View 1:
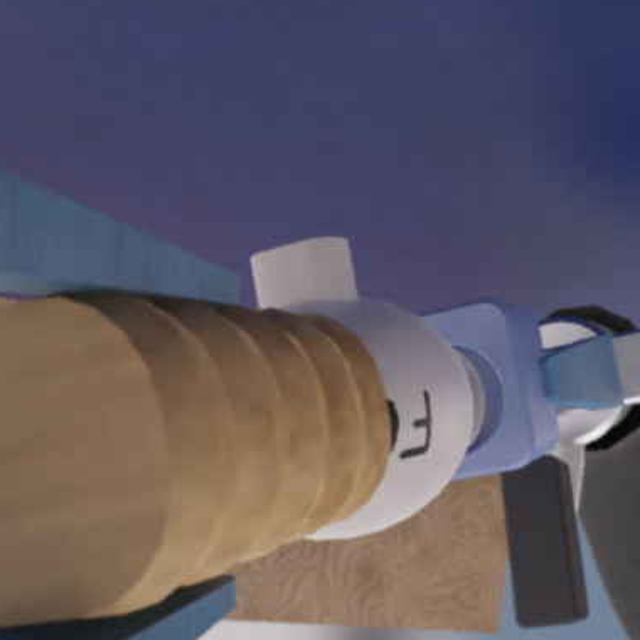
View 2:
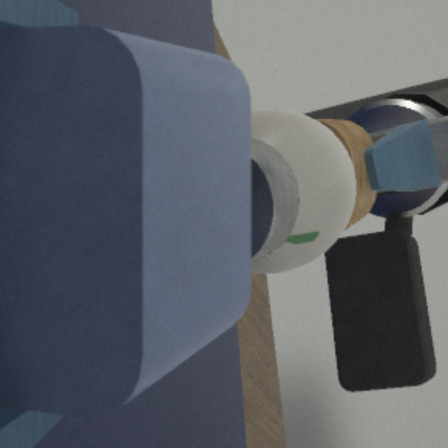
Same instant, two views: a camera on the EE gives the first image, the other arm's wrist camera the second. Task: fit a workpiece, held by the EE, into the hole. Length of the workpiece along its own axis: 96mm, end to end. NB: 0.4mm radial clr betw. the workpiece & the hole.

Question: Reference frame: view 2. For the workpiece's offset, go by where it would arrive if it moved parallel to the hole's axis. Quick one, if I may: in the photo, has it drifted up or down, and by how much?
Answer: Down, 5.0 mm
